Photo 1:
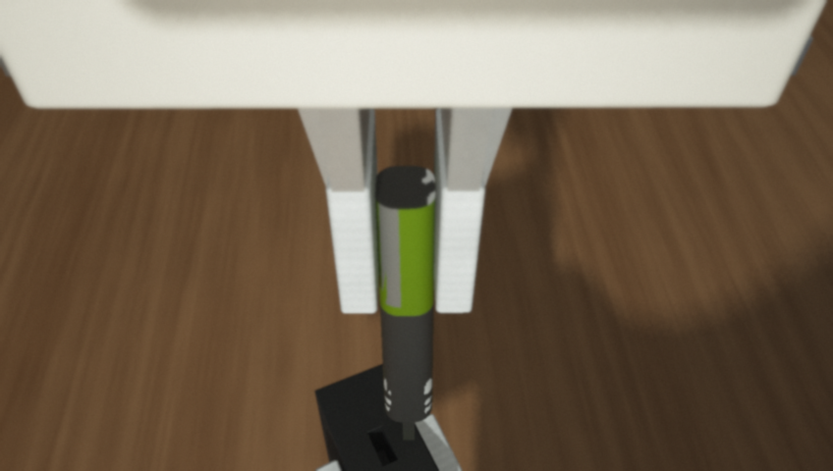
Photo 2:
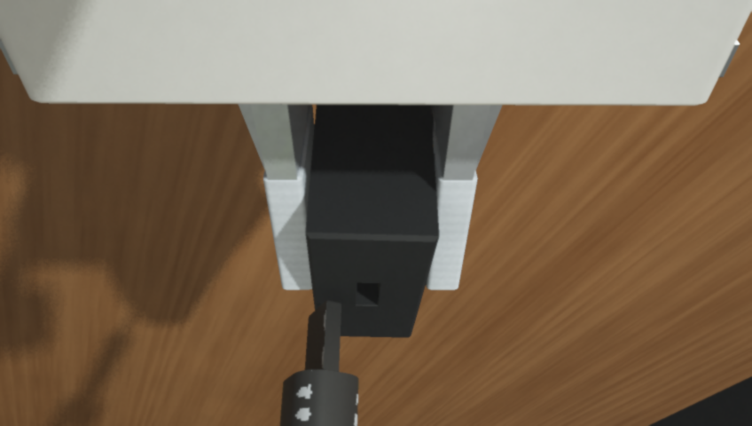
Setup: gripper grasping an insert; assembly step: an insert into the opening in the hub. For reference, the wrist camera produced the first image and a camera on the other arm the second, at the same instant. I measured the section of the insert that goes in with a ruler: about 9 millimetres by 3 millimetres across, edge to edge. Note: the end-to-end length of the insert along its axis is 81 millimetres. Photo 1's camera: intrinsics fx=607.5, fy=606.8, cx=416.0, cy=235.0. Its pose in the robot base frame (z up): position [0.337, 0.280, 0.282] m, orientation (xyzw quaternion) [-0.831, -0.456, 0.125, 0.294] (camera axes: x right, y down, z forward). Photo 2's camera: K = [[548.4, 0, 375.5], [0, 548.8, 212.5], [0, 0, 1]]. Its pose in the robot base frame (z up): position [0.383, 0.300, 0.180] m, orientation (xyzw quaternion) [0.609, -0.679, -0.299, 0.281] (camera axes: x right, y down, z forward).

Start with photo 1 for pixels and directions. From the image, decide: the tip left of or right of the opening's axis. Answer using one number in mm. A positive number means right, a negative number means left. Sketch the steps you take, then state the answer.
Tip at (408, 424), opening at (382, 445)
Gap along the axis ≈ 2.7 mm
Pushed straight in, it lands at (408, 429)
Its miss has a component of 26.8 px right
Scale that way ≈ 3.8 px/mm
Offset = 26.8 / 3.8 = 7.1 mm
So: 7.1
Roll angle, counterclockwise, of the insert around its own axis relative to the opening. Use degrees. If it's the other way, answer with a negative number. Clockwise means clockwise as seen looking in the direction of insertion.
-25
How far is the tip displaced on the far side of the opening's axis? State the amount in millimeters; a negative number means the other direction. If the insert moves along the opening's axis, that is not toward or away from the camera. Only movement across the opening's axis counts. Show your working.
Photo 1: tip at (408, 424), opening at (382, 445)
Photo 2: tip at (324, 309), opening at (367, 295)
Let g be the gap along the axis, d the offset away from photo 1's camera, and s the offset to the right in photo 1
s ≈ 7.1 mm
In photo 1 it looks 4.6 mm out along the axis: 0.45 g + 0.89 d - 0.04 s = 4.6
In photo 2 it looks 2.8 mm out along the axis: 0.91 g + 0.37 d - 0.17 s = 2.8
Solving: g = 2.7 mm, d = 4.1 mm
So: 4.1
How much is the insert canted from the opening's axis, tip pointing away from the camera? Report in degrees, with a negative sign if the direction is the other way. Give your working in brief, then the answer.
If it were straight, the insert would be seen about 28° from end-on
It's seen about 29° from end-on
Its rear end leans 29 - 28 = 1° away from the camera, so its tip points toward the camera
So: -1
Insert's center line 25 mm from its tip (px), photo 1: (408, 371)
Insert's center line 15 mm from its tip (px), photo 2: (320, 390)
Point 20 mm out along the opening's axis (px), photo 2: (366, 403)
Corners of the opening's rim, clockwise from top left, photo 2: (357, 283), (380, 283), (377, 305), (356, 305)
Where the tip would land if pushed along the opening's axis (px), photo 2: (325, 296)
